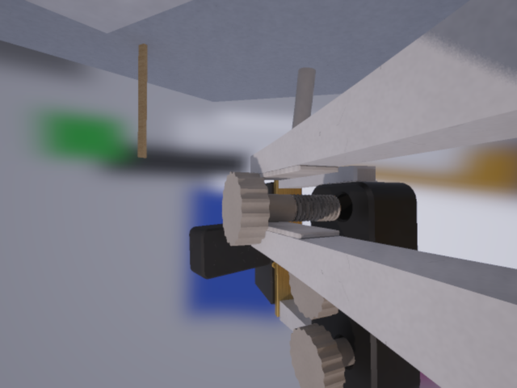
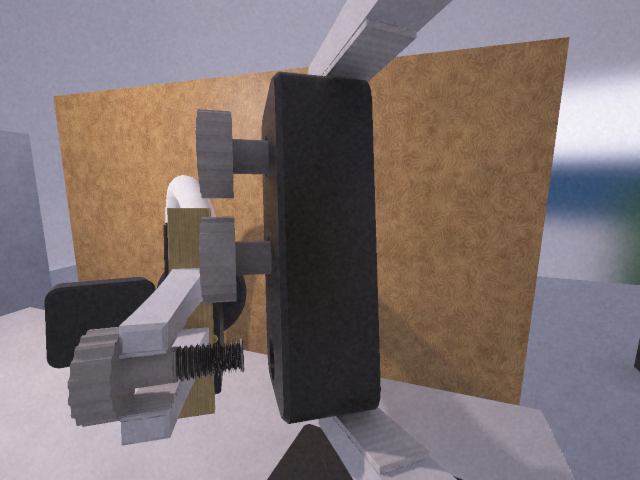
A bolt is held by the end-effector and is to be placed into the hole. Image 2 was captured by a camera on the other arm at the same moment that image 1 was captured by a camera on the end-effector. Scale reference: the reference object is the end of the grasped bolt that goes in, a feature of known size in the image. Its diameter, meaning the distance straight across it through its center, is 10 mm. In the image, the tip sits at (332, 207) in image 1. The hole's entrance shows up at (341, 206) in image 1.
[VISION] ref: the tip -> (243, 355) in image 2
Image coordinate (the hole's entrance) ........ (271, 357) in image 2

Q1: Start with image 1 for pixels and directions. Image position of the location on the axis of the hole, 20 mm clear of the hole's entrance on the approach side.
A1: (299, 207)
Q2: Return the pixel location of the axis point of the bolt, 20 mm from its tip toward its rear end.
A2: (285, 208)
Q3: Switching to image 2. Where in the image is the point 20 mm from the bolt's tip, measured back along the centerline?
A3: (170, 364)
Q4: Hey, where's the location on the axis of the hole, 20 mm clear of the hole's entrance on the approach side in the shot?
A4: (199, 365)
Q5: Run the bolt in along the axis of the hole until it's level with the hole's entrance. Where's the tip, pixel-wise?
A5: (270, 352)
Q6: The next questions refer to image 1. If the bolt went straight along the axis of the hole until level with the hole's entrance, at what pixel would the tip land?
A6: (349, 207)
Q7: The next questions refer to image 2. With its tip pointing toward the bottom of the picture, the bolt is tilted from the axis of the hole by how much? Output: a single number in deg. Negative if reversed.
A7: -1
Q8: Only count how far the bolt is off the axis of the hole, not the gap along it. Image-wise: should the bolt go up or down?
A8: Down
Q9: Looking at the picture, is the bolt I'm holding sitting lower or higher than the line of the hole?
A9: higher
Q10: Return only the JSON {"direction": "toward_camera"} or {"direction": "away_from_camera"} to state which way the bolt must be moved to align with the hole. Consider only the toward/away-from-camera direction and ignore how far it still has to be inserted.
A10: {"direction": "toward_camera"}
